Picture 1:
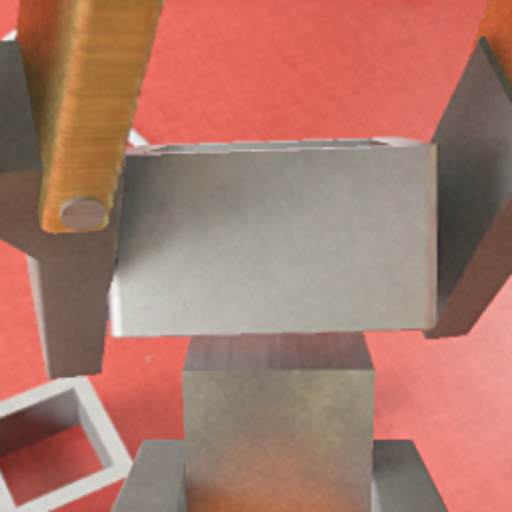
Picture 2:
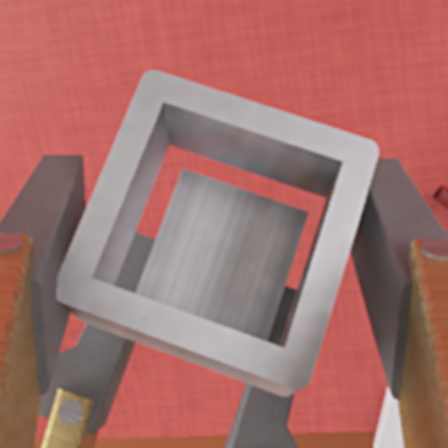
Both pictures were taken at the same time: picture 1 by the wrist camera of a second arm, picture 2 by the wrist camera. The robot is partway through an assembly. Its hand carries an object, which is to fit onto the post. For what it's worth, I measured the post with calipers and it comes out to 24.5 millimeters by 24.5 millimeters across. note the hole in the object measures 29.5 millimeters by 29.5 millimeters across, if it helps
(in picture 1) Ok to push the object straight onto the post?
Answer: Not yet. Tilt the object's tail end 4.1 degrees toward the camera, pivoting on its leading end. Then guide it straight on.

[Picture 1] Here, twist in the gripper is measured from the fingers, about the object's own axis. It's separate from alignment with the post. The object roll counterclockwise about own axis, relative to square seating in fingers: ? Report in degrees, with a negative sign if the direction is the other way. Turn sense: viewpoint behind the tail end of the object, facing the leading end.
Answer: -18.9
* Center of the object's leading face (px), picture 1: [272, 304]
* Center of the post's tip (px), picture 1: [277, 342]
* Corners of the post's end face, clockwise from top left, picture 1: [195, 319], [359, 318], [375, 370], [182, 370]
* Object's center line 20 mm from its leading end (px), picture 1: [268, 154]
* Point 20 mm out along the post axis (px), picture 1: [277, 197]
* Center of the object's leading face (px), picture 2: [219, 248]
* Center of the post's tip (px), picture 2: [223, 252]
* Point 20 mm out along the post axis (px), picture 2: [224, 235]
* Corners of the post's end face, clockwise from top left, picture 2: [182, 167], [309, 211], [266, 343], [134, 294]
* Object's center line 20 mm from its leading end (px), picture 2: [220, 220]
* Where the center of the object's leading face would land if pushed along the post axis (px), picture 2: [219, 252]
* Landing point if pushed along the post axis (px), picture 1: [272, 343]
